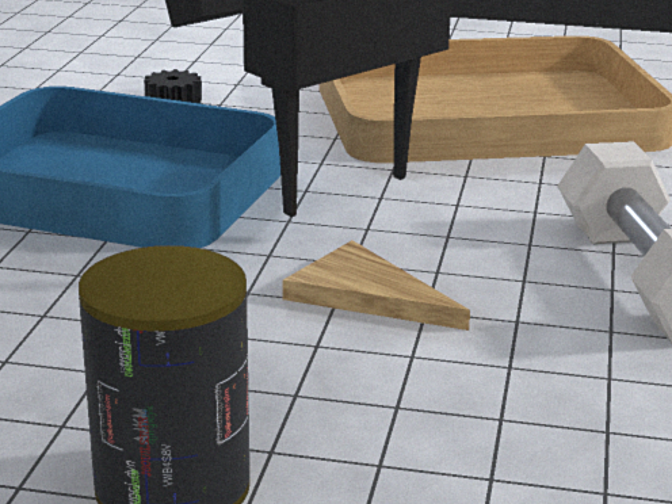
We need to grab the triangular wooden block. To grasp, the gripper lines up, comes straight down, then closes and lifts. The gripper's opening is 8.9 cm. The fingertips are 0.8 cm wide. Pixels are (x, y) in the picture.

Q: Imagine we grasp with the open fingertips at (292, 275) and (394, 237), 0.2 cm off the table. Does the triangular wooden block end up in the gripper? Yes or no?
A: No
